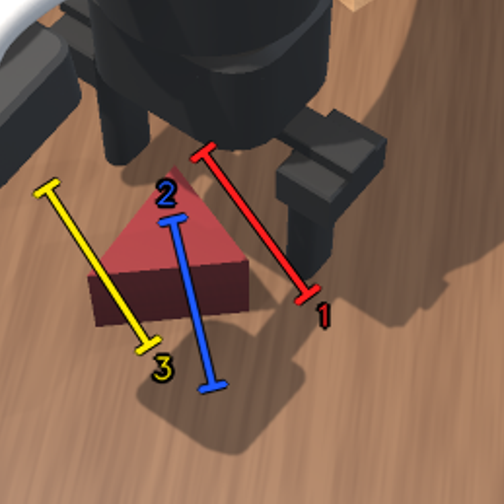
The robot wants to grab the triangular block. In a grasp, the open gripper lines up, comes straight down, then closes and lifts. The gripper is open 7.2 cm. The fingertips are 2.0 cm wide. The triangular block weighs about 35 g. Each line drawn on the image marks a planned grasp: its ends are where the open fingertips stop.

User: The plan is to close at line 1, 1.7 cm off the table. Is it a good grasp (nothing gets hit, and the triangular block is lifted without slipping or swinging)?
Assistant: No.
